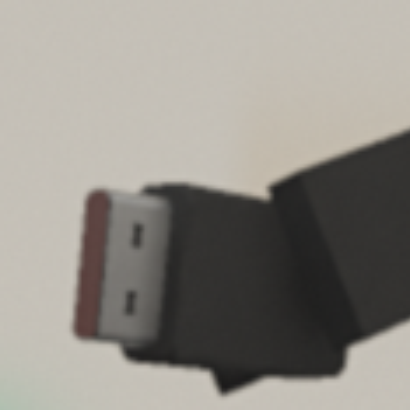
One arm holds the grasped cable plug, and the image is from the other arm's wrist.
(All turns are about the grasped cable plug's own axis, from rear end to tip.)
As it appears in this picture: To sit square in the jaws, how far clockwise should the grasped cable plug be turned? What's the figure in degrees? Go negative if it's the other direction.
-19

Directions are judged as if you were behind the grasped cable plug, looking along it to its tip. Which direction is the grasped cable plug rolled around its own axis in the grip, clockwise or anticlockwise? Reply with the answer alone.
Anticlockwise
